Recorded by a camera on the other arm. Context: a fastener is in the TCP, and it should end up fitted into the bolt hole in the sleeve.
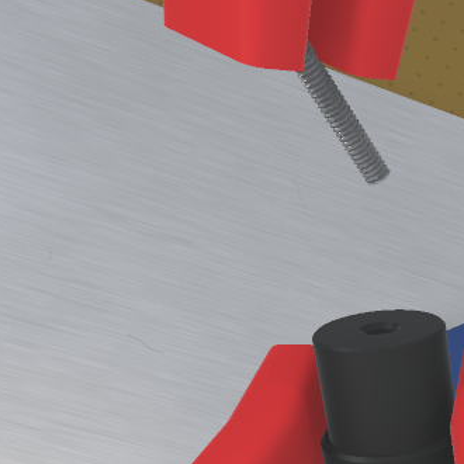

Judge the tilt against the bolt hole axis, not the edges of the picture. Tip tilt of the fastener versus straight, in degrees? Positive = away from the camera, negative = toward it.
+17°
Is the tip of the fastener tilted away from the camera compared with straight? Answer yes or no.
yes
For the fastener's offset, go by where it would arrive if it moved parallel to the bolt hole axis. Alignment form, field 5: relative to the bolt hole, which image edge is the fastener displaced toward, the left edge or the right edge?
Right edge
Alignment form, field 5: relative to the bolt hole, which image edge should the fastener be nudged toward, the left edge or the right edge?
Left edge
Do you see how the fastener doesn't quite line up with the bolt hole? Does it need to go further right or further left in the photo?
It needs to go further left.
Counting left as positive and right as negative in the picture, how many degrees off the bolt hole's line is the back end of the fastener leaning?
24°
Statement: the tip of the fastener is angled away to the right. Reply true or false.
true
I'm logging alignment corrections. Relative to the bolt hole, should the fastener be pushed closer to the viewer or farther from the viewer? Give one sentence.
It should be pushed closer to the viewer.
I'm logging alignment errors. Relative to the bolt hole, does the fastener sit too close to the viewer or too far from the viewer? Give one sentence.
It sits too far from the viewer.
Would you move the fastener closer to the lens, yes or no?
Yes
